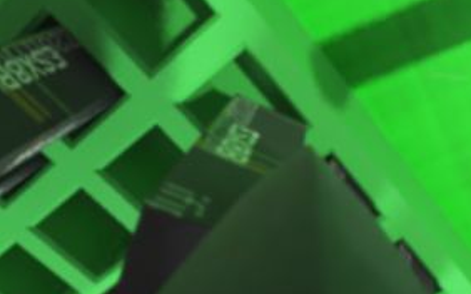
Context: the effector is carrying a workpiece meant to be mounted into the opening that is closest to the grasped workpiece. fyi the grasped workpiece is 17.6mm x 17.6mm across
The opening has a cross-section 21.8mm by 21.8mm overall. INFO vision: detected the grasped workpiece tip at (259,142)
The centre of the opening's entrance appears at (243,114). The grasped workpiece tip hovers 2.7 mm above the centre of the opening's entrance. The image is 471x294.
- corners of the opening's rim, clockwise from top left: (178,103), (243,49), (306,125), (242,172)
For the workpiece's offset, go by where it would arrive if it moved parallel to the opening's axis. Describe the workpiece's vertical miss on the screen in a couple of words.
Too far down
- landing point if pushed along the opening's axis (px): (262,138)
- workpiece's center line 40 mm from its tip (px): (235,198)
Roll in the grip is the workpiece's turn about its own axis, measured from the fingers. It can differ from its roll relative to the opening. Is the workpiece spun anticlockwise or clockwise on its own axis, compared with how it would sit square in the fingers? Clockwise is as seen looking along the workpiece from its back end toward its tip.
anticlockwise
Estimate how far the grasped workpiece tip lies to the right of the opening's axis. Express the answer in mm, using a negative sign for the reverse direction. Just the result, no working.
3.8
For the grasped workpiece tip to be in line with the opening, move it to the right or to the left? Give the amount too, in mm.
left, 3.8 mm
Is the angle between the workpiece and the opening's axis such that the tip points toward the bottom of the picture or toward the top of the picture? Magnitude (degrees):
down, 7 degrees
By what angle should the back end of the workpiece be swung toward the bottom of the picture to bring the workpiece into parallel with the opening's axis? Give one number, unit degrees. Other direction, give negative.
7
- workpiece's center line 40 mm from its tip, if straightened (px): (201,224)
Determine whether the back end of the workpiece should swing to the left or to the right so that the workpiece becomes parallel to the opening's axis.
left
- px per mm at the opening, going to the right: 4.1
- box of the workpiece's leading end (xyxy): [211, 92, 306, 187]
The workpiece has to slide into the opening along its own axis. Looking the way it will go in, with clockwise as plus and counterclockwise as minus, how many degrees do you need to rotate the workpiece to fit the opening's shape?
+27°
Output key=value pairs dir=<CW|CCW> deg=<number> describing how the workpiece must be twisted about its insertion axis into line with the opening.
dir=CW deg=27
